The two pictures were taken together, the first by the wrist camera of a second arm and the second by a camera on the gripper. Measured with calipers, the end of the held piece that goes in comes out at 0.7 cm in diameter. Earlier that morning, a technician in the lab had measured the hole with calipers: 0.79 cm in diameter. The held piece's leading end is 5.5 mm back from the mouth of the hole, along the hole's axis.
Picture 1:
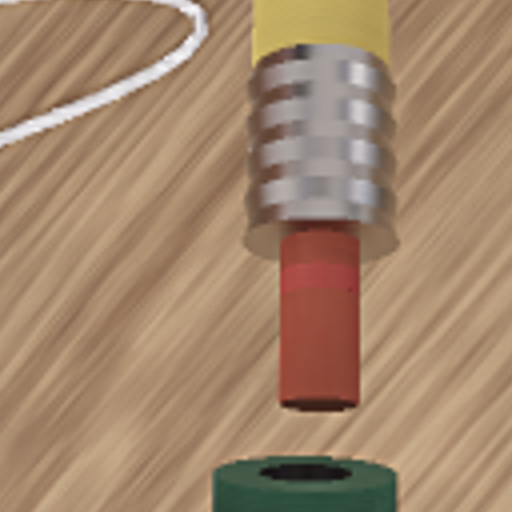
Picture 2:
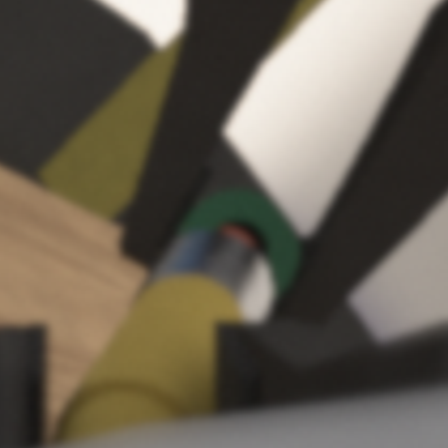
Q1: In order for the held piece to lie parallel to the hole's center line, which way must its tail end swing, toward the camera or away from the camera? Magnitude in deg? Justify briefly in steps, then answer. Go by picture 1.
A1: If it were straight, the held piece would be seen about 82° from end-on
It's seen about 101° from end-on
Its tail end leans 101 - 82 = 19° away from the camera, so its leading end points toward the camera
Answer: toward, 19°
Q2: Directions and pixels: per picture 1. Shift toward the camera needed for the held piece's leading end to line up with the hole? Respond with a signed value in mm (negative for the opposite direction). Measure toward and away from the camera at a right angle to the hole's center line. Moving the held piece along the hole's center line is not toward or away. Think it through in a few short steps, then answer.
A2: Leading end at (319, 405), hole at (305, 472)
Gap along the axis ≈ 5.5 mm
Pushed straight in, it lands at (317, 469)
Its miss has a component of 3.5 px away from the camera
Scale that way ≈ 2.28 px/mm
Offset = 3.5 / 2.28 = 1.5 mm
Answer: 1.5
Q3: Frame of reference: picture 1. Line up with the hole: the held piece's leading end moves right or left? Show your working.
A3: Leading end at (319, 405), hole at (305, 472)
Gap along the axis ≈ 5.5 mm
Pushed straight in, it lands at (317, 469)
Its miss has a component of 12.0 px right
Scale that way ≈ 11.83 px/mm
Offset = 12.0 / 11.83 = 1.0 mm
Answer: left
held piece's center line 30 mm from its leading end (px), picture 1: (321, 81)
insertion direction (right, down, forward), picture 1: [-0.01, 0.99, 0.15]
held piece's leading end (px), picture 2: (227, 255)
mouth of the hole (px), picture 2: (238, 250)
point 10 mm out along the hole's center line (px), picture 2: (243, 249)
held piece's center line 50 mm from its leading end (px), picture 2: (152, 402)
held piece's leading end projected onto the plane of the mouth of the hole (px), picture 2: (225, 255)
